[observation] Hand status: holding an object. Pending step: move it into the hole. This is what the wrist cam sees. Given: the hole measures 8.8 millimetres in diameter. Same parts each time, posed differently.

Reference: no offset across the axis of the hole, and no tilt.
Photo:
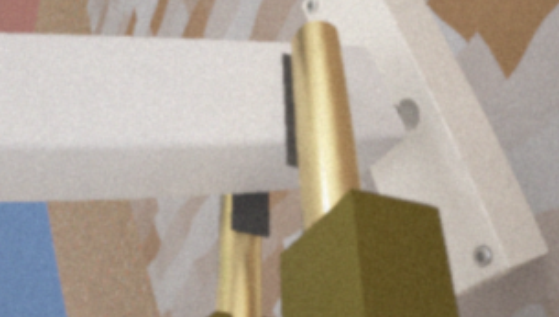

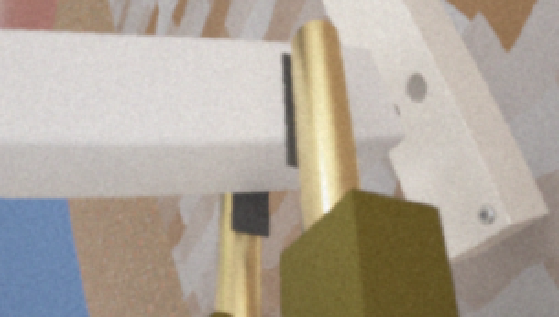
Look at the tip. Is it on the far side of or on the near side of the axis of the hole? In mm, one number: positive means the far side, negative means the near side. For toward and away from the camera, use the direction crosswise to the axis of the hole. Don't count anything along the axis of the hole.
-8.3
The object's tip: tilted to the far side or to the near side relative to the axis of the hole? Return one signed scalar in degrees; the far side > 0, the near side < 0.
1
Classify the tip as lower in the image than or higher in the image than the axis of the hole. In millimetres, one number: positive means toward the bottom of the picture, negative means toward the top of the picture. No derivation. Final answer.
7.8
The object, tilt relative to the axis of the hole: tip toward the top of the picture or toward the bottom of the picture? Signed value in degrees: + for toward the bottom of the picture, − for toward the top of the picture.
1

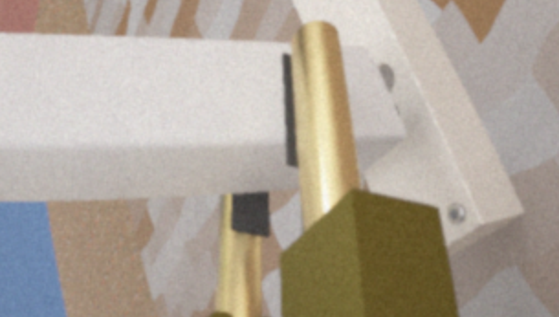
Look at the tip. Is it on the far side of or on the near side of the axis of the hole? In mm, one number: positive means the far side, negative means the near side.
-7.1
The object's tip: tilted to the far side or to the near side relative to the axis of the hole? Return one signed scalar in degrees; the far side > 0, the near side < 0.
0
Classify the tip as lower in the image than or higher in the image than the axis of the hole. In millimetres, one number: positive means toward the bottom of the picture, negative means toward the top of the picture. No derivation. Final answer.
9.7
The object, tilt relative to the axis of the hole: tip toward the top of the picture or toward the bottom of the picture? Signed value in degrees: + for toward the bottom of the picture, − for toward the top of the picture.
0

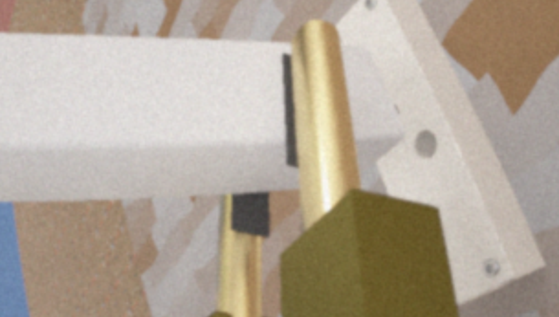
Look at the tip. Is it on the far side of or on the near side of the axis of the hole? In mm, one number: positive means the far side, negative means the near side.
-9.7
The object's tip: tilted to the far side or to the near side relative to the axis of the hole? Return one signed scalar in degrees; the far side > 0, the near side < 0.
-3
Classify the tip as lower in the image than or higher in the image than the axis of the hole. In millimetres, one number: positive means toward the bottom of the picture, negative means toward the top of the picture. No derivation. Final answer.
-8.0
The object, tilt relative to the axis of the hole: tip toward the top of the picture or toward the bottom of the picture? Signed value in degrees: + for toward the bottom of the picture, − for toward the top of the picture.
-2

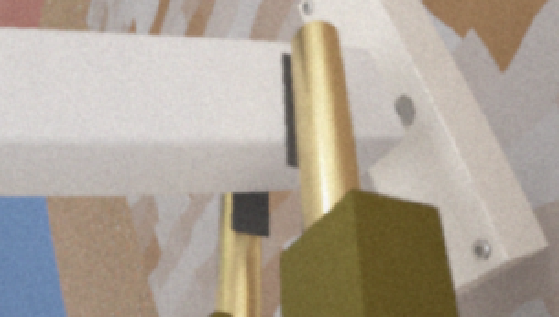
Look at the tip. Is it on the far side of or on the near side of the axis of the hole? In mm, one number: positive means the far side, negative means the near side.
-1.1
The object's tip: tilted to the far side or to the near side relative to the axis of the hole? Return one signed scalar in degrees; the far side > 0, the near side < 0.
0
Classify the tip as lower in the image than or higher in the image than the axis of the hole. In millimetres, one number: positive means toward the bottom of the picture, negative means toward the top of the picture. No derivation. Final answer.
1.5
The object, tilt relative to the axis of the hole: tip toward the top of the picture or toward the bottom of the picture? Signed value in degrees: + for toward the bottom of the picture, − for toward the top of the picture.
1

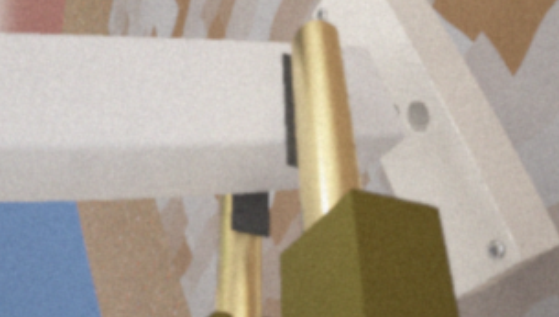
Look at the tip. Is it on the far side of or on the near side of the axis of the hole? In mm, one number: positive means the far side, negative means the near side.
-1.5
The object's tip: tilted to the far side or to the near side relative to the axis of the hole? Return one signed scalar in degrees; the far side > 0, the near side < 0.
3
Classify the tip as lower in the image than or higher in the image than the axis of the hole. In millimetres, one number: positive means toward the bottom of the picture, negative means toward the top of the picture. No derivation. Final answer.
-1.0
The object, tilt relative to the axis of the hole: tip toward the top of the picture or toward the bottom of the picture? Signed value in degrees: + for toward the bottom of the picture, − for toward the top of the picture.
2

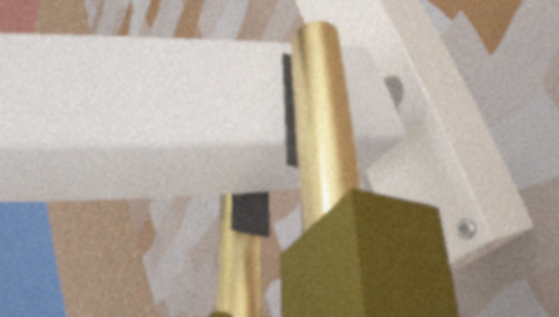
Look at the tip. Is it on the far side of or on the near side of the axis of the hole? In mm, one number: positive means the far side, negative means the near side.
-4.0
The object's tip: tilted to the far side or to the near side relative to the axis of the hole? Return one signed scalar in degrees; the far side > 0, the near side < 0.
0
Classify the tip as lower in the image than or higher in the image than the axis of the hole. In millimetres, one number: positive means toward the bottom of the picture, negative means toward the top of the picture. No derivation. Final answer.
6.4
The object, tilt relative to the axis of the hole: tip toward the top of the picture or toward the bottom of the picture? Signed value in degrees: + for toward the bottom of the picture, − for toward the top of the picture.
0

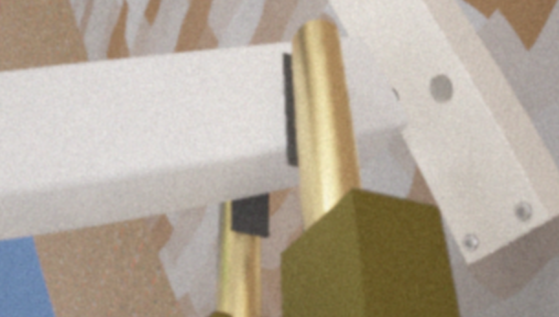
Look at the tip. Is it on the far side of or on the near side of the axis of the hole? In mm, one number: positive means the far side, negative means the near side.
-0.8
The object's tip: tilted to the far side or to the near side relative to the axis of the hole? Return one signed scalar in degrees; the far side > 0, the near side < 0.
-3
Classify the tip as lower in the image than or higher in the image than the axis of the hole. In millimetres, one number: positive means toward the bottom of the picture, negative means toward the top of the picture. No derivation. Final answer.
1.3
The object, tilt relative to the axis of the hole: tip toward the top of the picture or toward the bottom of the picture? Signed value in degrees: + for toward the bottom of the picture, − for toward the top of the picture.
-2
